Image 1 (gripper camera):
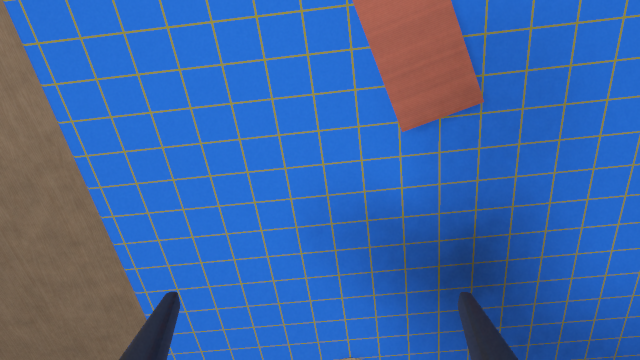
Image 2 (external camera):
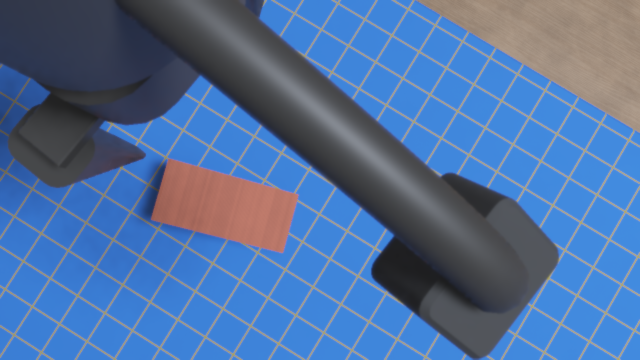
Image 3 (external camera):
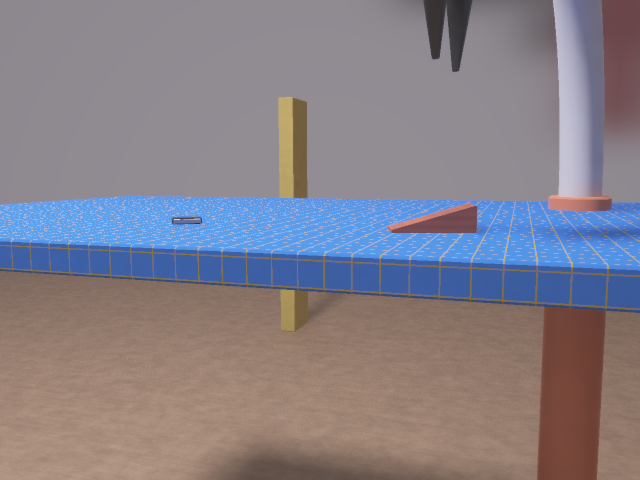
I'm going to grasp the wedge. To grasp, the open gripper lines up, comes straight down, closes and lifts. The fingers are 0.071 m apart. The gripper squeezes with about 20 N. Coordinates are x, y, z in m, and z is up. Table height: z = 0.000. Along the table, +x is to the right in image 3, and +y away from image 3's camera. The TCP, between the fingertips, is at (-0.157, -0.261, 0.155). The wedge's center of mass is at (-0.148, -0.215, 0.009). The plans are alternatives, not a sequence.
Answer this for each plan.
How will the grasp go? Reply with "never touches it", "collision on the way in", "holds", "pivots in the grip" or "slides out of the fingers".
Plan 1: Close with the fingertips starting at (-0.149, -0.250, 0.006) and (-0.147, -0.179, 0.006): holds
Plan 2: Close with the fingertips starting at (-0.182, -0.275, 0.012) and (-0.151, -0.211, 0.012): collision on the way in
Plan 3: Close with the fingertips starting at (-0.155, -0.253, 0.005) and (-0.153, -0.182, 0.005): holds
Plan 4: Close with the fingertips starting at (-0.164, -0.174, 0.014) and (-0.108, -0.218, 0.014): slides out of the fingers
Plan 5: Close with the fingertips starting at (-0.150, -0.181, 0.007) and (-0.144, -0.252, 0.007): holds
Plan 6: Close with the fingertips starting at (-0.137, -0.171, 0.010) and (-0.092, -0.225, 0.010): slides out of the fingers
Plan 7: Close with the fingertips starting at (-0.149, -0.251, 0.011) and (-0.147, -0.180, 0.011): holds
